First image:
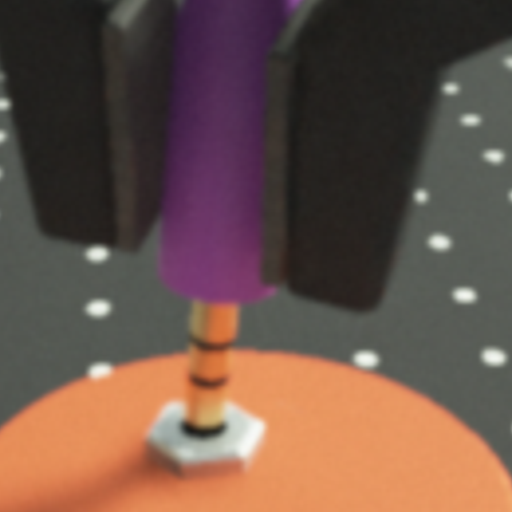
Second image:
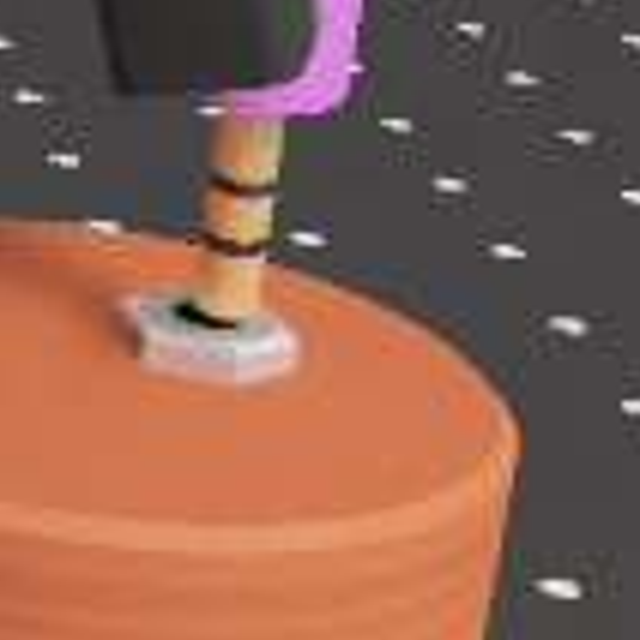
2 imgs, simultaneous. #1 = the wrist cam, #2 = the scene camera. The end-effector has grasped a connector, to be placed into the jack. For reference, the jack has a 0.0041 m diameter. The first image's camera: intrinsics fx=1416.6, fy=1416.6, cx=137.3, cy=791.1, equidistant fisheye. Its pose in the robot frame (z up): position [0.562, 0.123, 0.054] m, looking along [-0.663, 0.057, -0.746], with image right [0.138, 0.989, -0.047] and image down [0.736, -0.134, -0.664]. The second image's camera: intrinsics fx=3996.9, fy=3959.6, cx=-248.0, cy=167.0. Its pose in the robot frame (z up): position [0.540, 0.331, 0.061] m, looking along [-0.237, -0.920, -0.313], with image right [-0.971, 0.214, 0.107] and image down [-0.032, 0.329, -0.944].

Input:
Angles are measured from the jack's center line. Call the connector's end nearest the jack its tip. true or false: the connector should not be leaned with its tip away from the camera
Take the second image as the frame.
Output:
true
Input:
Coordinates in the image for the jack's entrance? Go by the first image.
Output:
(203, 427)
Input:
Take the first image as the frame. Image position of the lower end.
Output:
(203, 418)
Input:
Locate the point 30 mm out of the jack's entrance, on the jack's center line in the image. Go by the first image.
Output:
(194, 86)
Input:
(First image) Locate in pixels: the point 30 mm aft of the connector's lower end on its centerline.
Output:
(238, 85)
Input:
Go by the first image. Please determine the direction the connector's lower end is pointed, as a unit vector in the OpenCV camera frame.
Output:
[-0.06, 0.64, 0.77]
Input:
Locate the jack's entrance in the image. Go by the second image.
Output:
(208, 316)
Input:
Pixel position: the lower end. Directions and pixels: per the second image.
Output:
(223, 312)
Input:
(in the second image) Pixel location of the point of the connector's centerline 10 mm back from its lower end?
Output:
(247, 147)
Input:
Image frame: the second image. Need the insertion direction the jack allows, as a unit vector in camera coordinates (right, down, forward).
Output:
[-0.11, 0.94, 0.31]
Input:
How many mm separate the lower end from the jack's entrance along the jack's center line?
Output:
0.3 mm
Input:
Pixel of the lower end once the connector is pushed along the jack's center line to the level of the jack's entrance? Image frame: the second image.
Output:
(222, 317)
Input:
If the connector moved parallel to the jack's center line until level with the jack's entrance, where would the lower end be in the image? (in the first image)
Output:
(203, 421)
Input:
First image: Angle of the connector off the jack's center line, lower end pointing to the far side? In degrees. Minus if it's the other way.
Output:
+2
